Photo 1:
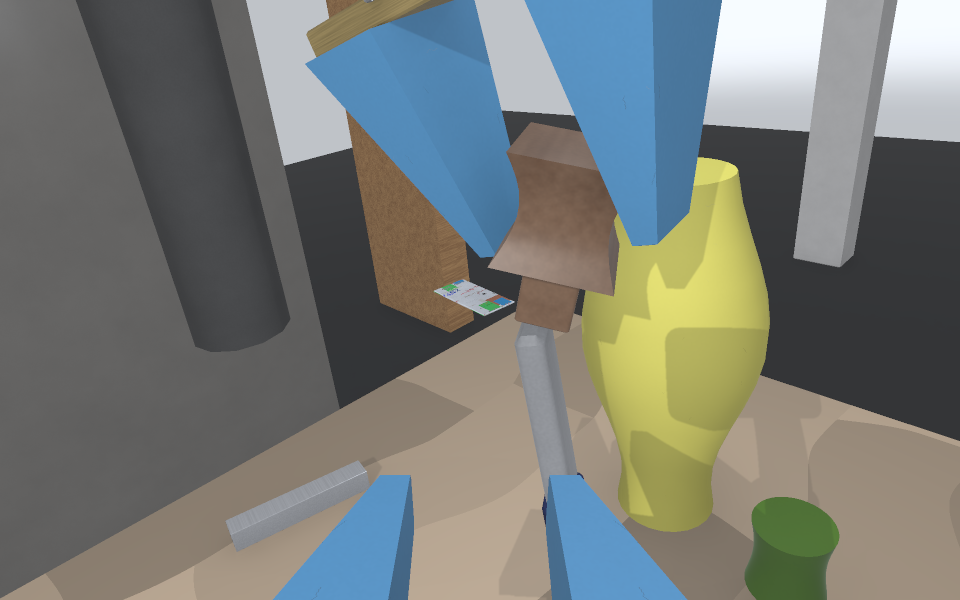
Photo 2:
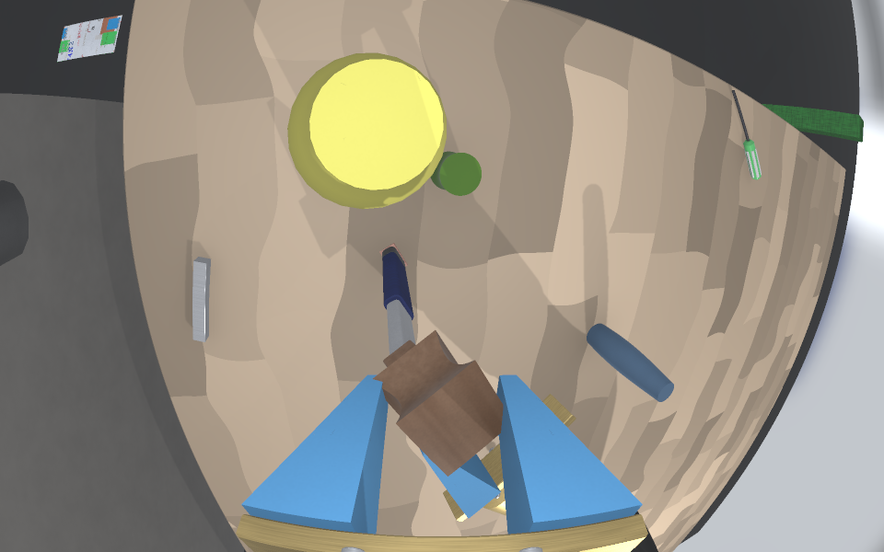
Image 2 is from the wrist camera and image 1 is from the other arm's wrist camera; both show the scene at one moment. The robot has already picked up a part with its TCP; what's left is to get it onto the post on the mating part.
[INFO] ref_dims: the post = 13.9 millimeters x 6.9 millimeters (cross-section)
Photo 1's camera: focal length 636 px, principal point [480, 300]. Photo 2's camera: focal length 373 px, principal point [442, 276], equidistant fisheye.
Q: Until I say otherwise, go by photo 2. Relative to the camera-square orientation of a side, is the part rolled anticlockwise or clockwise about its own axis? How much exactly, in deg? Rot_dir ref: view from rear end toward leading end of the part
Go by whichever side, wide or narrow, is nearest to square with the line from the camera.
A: Clockwise, 3 degrees
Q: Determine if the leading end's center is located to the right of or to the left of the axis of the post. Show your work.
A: Leading end at [410, 368], post at [406, 375]
Gap along the axis ≈ 2.1 mm
Pushed straight on, it lands at [409, 364]
Its miss has a component of 4.4 px to the right
Scale that way ≈ 2.79 px/mm
Offset = 4.4 / 2.79 = 1.6 mm
=> Right
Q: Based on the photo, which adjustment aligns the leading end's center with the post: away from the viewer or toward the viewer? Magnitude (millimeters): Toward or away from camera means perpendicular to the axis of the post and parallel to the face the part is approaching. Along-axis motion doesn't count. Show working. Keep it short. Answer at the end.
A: Photo 2: leading end at [410, 368], post at [406, 375]
Photo 1: leading end at [547, 307], post at [531, 324]
Let g be the gap along the axis, d the offset away from photo 2's camera, and s the offset to the right in photo 2
s ≈ 1.6 mm
In photo 2 it looks -2.2 mm out along the axis: 0.62 g + 0.78 d - 0.01 s = -2.2
In photo 1 it looks 3.1 mm out along the axis: 0.89 g - 0.35 d - 0.28 s = 3.1
Solving: g = 2.2 mm, d = -4.5 mm
=> Away, 4.5 mm
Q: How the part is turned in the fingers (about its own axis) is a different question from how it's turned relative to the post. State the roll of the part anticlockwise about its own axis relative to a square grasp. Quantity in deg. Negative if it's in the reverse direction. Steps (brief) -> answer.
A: Across its leading end, its midline runs from [396, 378] to [423, 357]
Square in the fingers, that would run from [393, 371] to [425, 365]
So it's rolled about 31° anticlockwise
=> 31
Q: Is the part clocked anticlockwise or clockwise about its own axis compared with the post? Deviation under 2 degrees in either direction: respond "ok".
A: ok
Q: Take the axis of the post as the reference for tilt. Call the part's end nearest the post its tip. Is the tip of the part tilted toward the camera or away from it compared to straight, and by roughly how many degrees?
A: Away from the camera, 9°
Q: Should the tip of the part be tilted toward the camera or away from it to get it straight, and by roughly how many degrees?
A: Toward the camera, 9°
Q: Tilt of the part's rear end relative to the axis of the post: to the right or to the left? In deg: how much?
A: Right, 18 degrees
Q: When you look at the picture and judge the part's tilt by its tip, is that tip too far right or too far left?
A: The tip is too far left.
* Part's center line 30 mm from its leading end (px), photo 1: [574, 181]
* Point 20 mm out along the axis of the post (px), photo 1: [516, 241]
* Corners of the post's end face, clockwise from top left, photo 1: [528, 314], [542, 313], [535, 335], [520, 336]
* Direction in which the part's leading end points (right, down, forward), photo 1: [-0.14, 0.87, 0.47]
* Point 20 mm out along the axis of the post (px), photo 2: [411, 413]
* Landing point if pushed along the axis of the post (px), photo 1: [548, 316]
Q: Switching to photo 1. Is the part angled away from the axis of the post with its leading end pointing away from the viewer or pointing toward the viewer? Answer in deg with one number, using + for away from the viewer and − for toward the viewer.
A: 4
